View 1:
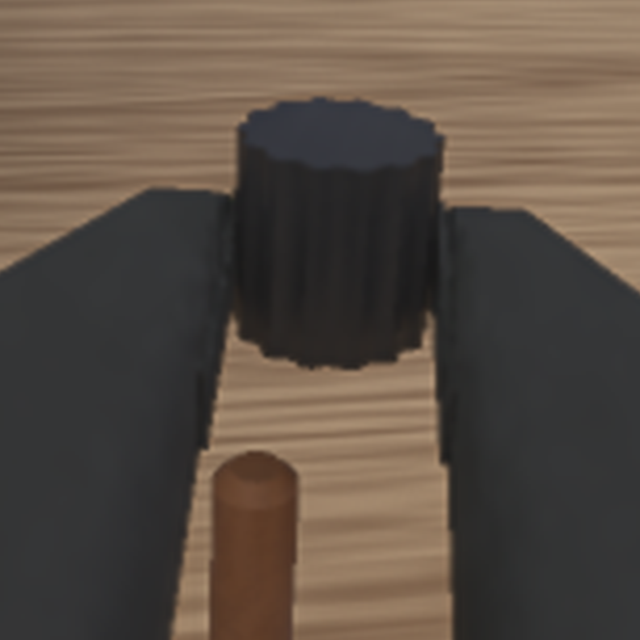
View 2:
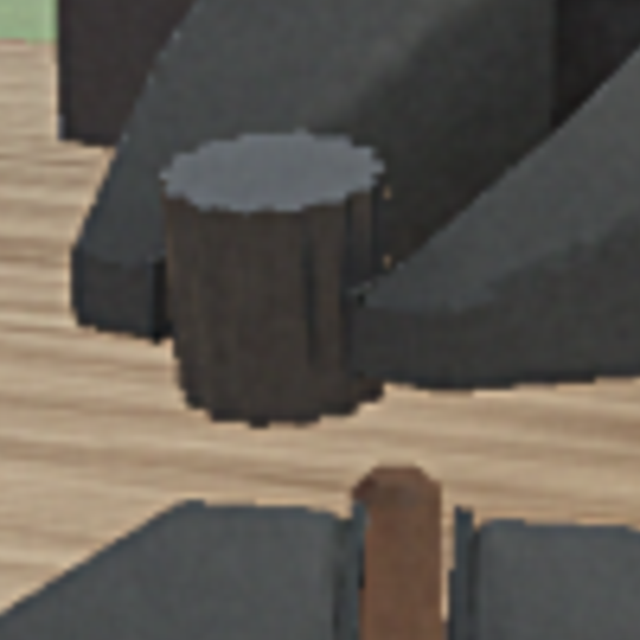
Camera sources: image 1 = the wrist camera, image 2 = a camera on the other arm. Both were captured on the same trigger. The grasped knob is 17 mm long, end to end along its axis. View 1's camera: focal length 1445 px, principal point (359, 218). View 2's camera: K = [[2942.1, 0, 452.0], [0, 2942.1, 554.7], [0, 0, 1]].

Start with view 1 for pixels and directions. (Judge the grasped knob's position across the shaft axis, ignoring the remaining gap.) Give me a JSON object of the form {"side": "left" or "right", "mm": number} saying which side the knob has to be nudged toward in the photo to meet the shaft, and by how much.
{"side": "left", "mm": 5.6}
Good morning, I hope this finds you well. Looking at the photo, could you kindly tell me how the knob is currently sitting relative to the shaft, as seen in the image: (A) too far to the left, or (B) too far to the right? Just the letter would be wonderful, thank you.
B
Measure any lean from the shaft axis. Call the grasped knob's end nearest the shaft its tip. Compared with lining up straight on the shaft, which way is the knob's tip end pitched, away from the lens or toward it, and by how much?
Toward the lens, 4°
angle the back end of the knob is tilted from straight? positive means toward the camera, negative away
-4°
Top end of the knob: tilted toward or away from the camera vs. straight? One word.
away
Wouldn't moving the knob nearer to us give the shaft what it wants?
Yes
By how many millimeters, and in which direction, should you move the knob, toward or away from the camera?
7.5 mm toward the camera
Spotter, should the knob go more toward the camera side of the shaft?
Yes
